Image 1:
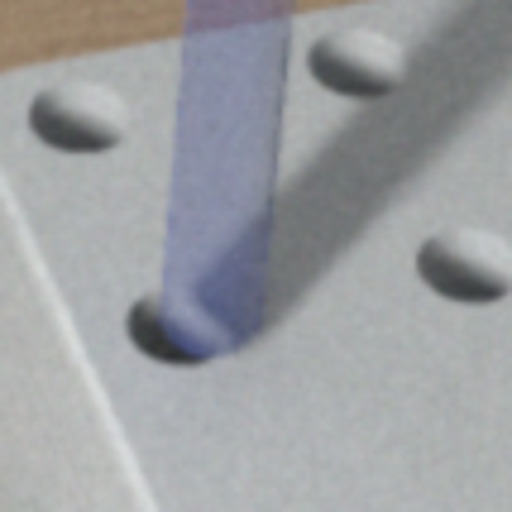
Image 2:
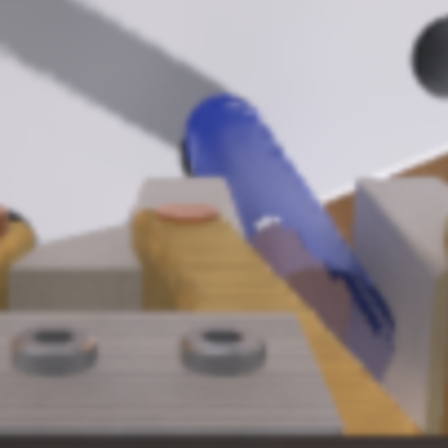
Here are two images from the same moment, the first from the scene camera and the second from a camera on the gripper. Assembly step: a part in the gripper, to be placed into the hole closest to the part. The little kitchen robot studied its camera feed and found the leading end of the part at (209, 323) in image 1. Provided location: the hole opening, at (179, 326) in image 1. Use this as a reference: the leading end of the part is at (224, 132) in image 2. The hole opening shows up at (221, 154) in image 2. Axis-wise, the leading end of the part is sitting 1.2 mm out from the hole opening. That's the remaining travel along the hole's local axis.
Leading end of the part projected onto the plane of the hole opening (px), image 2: (223, 131)
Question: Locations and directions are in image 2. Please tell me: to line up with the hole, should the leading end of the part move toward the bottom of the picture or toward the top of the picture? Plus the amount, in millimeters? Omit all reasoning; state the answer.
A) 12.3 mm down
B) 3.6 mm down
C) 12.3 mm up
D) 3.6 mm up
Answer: B
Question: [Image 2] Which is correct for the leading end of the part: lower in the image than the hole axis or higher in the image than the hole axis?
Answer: Higher
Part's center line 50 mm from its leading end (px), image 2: (257, 204)
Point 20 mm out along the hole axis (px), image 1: (190, 207)
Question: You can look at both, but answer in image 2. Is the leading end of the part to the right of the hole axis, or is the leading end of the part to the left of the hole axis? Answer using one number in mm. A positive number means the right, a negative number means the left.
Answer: +0.3
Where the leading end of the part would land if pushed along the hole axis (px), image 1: (209, 330)
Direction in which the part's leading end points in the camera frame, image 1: [-0.05, 0.79, 0.61]
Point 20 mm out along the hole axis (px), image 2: (232, 180)
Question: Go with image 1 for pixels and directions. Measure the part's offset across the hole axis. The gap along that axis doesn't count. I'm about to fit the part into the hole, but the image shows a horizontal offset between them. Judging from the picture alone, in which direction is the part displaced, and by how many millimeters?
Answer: Right, 3.6 mm.
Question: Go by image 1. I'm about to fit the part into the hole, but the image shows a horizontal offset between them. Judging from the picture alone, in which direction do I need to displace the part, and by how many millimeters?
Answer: Left, 3.6 mm.
